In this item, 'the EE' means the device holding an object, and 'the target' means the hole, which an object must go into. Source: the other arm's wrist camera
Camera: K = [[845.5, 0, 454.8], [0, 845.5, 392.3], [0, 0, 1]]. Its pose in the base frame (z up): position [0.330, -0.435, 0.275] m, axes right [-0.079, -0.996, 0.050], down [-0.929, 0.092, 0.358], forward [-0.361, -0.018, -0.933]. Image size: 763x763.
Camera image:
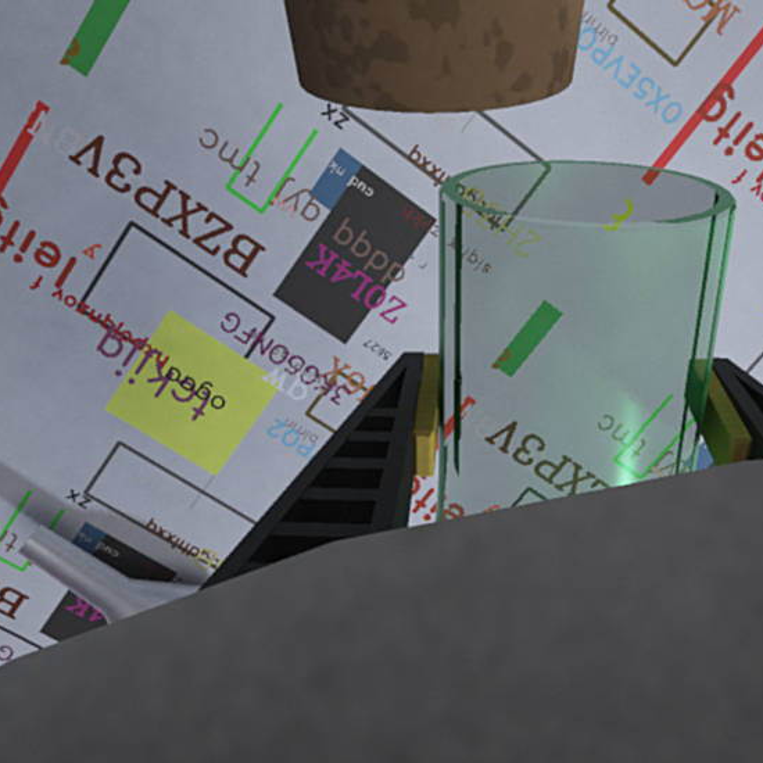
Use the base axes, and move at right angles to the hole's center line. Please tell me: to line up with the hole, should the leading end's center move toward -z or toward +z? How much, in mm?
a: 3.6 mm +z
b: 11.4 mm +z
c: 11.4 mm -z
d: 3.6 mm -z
c

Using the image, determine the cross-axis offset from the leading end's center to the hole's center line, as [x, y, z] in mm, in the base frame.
[-0.3, -17.0, -11.4]

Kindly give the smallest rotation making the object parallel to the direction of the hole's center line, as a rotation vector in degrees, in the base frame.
[1, 7, -1]

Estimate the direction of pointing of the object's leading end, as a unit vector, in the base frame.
[-0.97, 0.06, -0.22]

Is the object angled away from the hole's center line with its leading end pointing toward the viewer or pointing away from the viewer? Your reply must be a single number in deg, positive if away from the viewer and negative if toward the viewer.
7

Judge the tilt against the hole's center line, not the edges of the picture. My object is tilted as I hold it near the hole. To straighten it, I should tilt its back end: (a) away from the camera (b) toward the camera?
a

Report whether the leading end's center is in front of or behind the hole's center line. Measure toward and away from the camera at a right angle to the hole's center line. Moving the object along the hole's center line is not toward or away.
In front

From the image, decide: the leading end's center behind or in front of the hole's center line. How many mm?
13.5 mm in front

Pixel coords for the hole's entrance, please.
(585, 188)

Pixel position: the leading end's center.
(436, 75)

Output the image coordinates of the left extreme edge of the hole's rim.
(456, 185)

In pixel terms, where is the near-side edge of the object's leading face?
(421, 113)

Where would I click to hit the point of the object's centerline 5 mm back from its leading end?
(435, 16)

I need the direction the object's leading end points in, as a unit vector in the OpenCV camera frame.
[0.00, 0.83, 0.55]

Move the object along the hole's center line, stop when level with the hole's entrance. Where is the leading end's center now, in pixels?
(436, 215)

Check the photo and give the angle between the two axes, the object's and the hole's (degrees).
7
